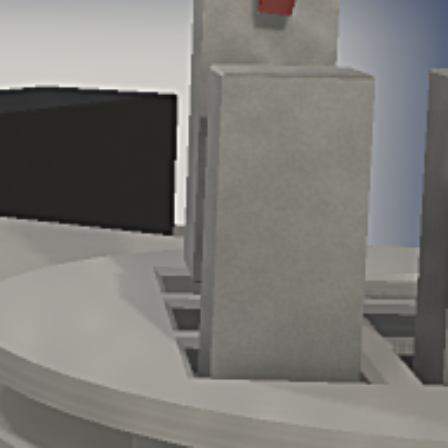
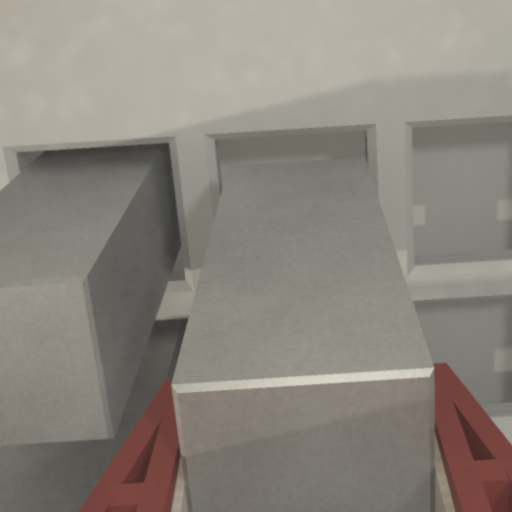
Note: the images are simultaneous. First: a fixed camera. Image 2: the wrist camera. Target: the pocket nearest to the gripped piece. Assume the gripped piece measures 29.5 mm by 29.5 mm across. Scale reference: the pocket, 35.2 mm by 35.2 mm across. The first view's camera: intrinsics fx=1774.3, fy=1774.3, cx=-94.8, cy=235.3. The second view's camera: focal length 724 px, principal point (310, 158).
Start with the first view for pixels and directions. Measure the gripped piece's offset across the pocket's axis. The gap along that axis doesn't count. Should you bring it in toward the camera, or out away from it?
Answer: In toward the camera
